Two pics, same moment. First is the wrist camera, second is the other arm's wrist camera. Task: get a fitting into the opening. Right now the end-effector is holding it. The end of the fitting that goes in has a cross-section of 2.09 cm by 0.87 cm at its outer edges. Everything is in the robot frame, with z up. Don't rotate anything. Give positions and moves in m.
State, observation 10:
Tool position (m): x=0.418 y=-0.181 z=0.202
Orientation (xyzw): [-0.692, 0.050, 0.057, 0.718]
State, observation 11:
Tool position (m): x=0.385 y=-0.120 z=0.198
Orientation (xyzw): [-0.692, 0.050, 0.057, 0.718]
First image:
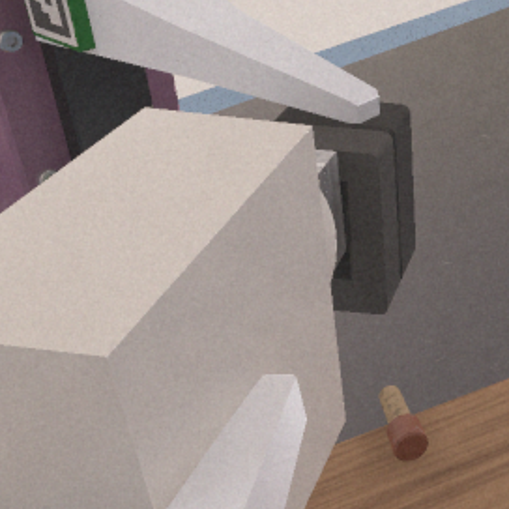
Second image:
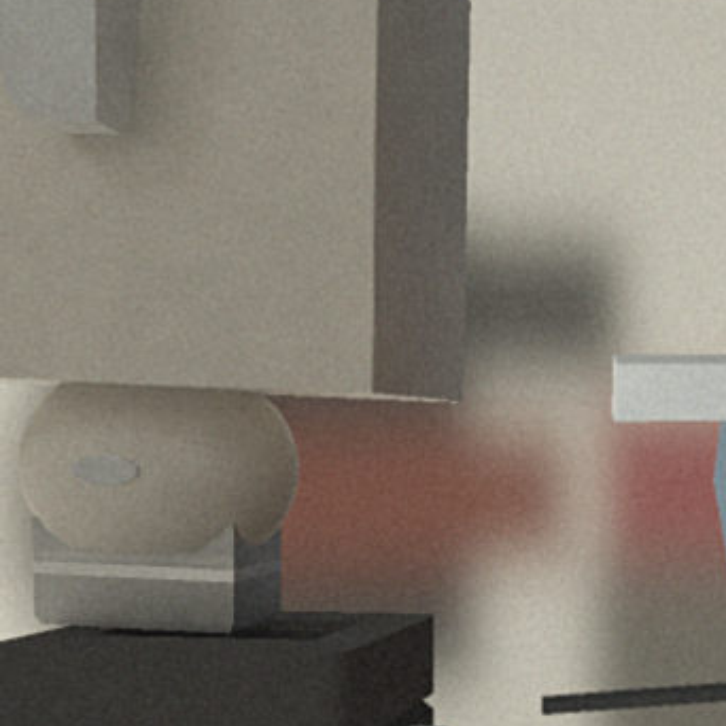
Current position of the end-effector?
x=0.385 y=-0.120 z=0.198
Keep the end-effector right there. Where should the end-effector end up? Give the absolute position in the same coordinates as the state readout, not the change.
x=0.385 y=-0.120 z=0.198
